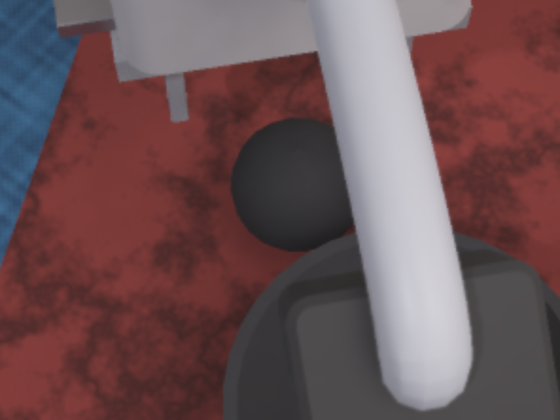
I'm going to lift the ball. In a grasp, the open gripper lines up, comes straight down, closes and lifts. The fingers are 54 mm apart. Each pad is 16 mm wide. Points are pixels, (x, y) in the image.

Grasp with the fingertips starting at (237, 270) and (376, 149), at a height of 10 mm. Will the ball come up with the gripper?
Yes.
